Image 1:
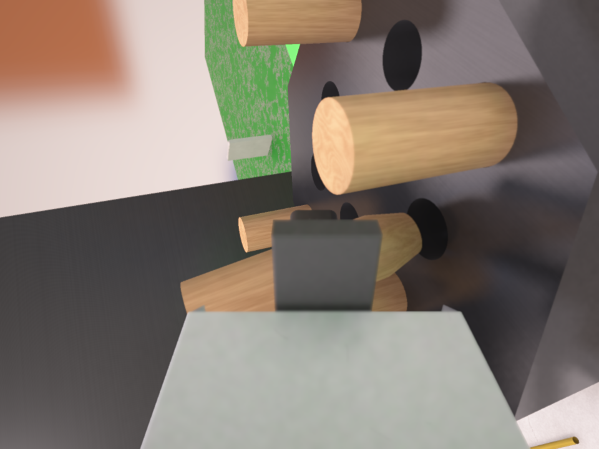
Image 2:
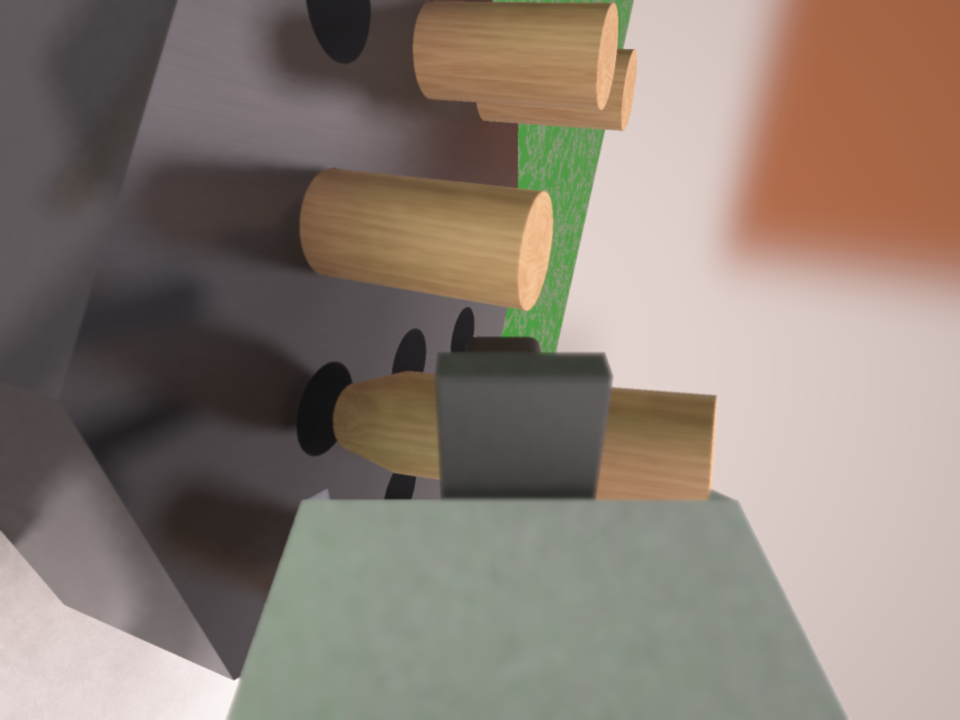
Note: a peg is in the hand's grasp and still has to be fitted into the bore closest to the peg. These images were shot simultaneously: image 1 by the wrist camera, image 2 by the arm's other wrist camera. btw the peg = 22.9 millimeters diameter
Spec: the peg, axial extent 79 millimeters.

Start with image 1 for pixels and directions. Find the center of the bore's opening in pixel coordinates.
(425, 229)

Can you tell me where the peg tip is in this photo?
(408, 233)

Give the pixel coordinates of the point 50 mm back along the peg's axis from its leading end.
(278, 283)

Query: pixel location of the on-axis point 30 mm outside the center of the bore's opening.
(352, 246)

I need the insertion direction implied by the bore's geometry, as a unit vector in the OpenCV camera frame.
[0.93, -0.19, 0.31]

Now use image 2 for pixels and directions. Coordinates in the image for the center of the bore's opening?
(326, 408)

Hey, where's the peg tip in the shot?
(353, 416)

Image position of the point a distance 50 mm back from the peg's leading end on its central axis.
(560, 439)

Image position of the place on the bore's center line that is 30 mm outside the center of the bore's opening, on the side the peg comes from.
(441, 438)

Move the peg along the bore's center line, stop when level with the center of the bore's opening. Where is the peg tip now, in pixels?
(326, 409)

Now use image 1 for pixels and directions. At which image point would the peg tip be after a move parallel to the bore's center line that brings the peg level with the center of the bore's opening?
(425, 229)

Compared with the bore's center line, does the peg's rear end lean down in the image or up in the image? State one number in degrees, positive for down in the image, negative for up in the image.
7

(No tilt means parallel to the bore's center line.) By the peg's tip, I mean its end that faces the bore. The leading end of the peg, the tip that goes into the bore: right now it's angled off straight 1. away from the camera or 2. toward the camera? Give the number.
2

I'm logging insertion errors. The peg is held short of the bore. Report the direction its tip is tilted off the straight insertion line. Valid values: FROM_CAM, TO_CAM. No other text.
TO_CAM
